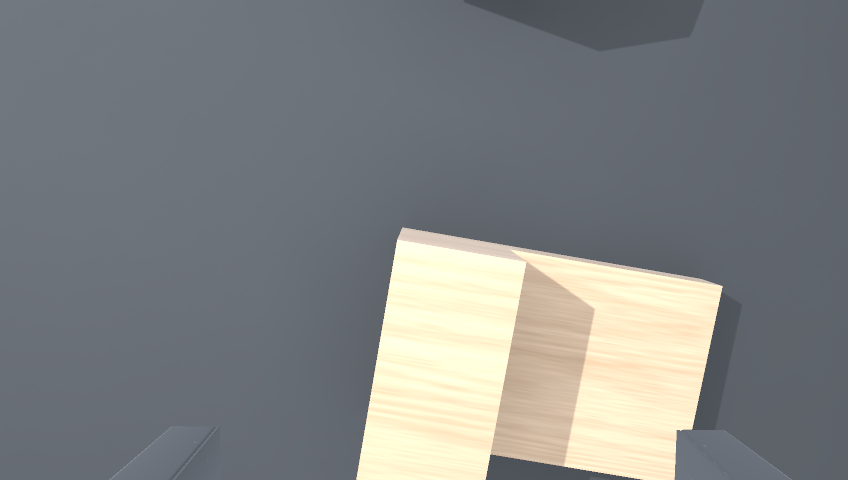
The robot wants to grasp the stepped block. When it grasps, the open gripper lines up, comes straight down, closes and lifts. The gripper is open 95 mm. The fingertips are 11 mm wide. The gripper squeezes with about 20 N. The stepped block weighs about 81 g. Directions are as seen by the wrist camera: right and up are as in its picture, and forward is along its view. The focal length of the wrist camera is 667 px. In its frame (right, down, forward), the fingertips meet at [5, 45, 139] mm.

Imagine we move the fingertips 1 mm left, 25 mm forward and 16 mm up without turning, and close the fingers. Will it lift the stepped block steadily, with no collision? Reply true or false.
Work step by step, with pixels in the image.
Open fingertips: [249, 355] and [635, 358]
Their height above the table: 40 mm
Way in: clear.
The fingers overlap it by 4 mm from their tips.
Width at the pads: 32 mm
Once gripped, the pads press on it about 10° from head-on.
Weight: about 81 g
Center of mass: [500, 354], 19 mm horizontally from the middle of where it's gripped
The pads can hold that.
Answer: true

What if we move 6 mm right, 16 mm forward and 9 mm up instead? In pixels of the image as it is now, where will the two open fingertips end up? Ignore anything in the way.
[267, 391] and [675, 394]

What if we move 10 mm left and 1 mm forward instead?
[172, 450] and [624, 453]

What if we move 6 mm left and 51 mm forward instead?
[254, 394] and [586, 397]

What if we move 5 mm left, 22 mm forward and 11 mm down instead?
[229, 468] and [622, 470]

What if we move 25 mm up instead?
[220, 330] and [675, 334]

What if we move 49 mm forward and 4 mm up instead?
[273, 382] and [610, 384]

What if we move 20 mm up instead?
[220, 354] and [675, 357]
